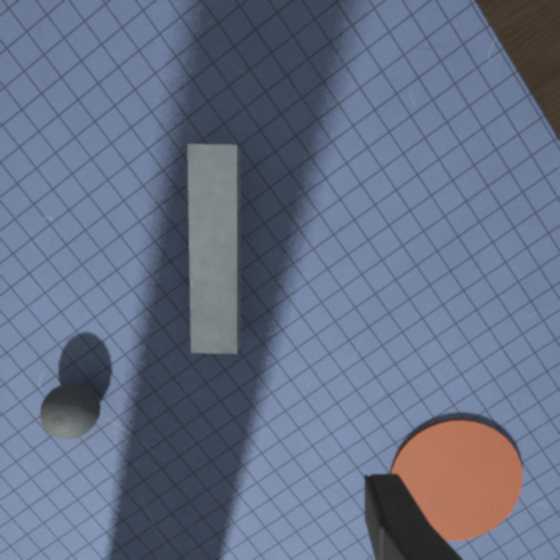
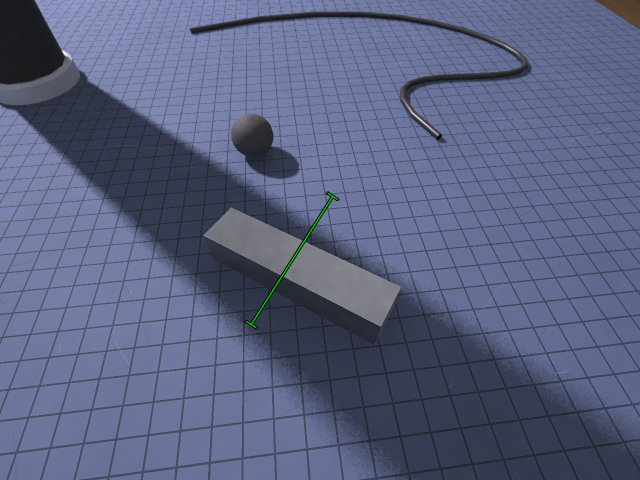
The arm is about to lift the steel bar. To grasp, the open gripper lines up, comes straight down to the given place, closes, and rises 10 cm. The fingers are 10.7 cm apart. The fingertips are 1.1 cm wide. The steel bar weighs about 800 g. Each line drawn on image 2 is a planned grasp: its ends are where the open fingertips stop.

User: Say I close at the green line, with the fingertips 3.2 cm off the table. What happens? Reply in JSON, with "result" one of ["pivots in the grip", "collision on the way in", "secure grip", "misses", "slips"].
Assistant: {"result": "misses"}
